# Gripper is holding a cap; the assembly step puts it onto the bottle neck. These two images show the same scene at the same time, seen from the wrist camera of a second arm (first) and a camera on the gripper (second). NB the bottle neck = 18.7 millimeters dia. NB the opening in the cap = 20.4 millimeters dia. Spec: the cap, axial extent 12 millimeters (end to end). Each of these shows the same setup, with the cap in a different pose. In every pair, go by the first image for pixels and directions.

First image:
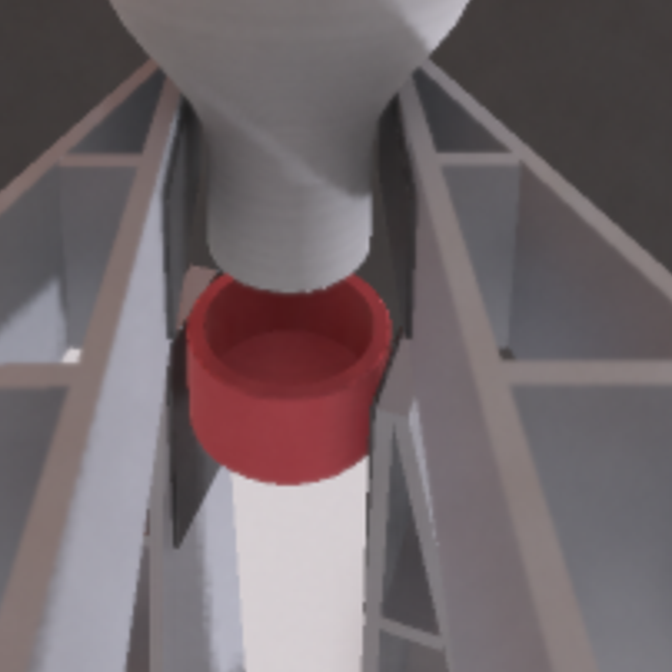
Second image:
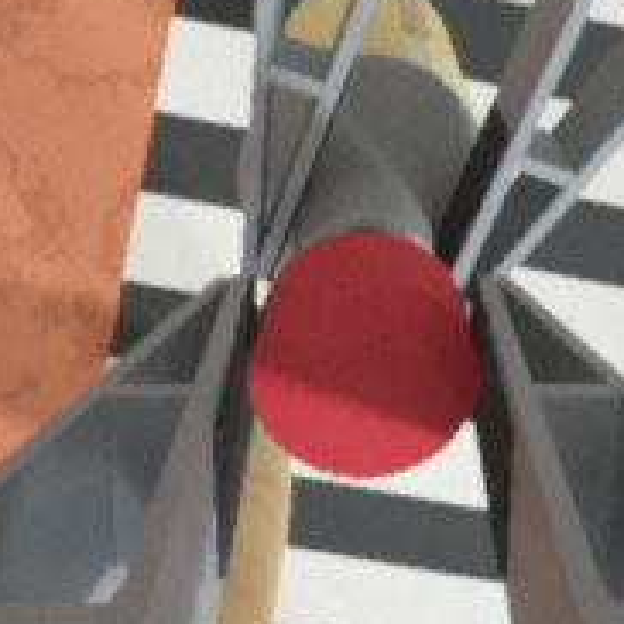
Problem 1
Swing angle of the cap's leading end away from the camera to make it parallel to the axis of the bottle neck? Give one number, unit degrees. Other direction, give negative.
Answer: 0
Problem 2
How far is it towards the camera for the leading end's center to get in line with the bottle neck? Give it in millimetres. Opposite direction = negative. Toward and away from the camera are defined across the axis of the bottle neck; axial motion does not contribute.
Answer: 0
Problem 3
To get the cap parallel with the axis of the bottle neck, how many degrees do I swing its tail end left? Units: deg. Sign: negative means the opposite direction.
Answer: 0

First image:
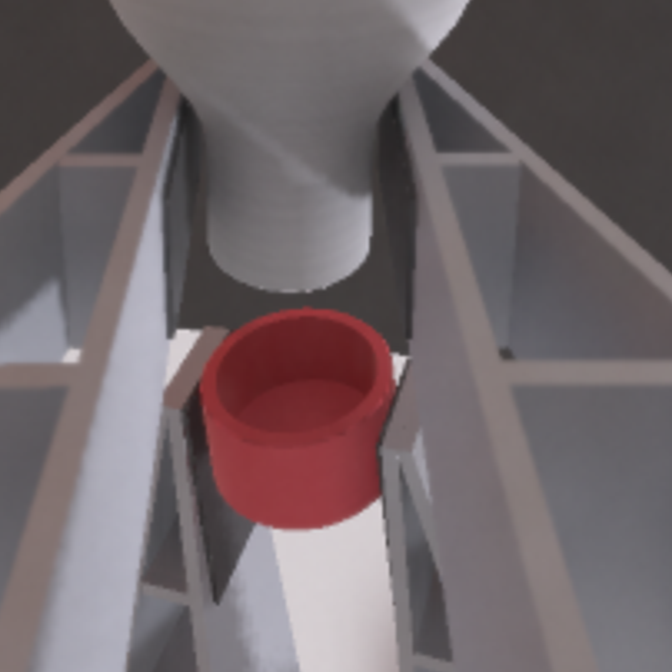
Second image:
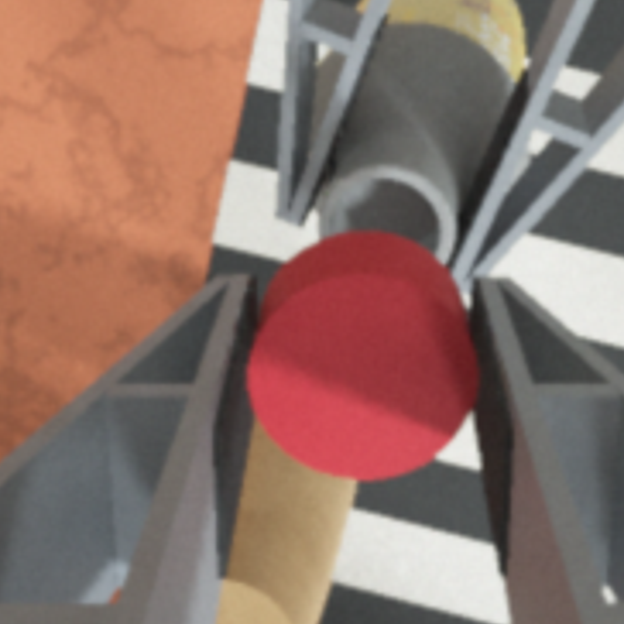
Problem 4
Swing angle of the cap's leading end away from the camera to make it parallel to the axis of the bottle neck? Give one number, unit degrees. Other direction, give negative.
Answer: -3
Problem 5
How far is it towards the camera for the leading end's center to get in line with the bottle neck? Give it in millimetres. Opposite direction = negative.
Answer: 3
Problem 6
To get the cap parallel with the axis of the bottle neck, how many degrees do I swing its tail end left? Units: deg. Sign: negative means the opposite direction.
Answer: 7
